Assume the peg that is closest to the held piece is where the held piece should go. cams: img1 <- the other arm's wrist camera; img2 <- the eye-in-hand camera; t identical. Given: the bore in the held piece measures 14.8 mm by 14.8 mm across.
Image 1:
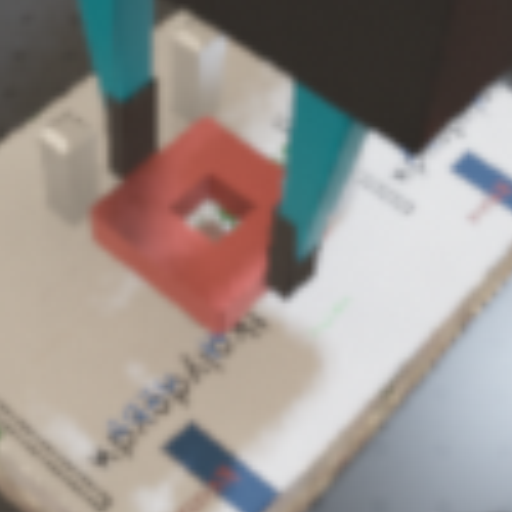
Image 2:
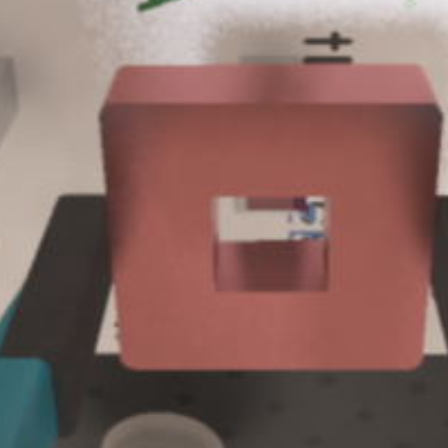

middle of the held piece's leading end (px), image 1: [211, 235]
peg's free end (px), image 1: [213, 234]
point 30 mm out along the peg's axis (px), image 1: [217, 151]
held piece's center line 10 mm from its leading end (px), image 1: [212, 209]
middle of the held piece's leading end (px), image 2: [270, 196]
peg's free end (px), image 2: [270, 190]
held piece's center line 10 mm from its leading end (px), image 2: [270, 241]
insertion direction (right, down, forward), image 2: [0.01, -0.39, 0.92]
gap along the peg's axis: 0.3 mm
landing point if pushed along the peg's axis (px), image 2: [270, 195]
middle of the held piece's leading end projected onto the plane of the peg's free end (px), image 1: [211, 236]

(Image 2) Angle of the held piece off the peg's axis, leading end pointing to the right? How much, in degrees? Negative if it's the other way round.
0
